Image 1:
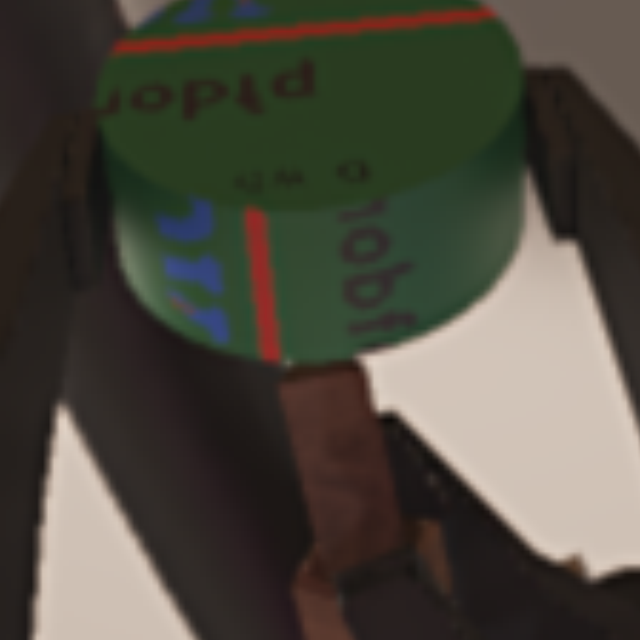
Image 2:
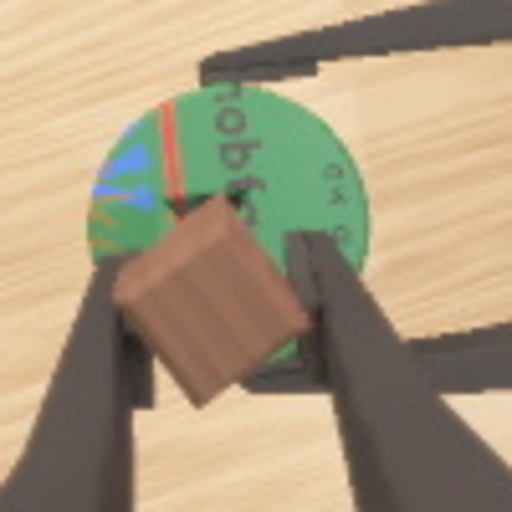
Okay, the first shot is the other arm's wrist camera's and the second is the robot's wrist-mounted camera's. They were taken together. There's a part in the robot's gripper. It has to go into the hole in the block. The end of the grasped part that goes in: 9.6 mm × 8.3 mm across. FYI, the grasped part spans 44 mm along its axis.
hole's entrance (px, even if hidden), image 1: (307, 203)
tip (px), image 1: (321, 356)
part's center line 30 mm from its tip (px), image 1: (365, 548)
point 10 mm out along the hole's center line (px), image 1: (315, 281)
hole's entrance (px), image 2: (208, 219)
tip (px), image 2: (205, 230)
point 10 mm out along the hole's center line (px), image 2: (209, 224)
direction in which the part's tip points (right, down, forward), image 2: [-0.05, -0.07, 1.00]
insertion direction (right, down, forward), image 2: [-0.04, 0.02, 1.00]
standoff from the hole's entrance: 20.9 mm
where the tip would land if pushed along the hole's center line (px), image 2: (204, 219)
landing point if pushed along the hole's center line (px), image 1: (306, 200)

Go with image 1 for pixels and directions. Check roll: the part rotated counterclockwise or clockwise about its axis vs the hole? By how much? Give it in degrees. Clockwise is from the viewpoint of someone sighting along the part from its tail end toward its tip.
counterclockwise, 30°

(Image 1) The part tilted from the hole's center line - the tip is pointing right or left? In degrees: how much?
left, 6°

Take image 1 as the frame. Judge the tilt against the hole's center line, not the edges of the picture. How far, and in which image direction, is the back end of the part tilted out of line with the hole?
6° to the right

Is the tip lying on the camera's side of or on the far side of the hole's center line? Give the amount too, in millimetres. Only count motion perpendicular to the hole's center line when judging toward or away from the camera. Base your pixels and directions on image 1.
far side, 0.5 mm

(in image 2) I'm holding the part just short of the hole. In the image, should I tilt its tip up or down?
Down

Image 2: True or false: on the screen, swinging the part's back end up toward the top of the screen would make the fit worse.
False

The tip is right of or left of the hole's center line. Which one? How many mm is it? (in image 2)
left, 0.5 mm
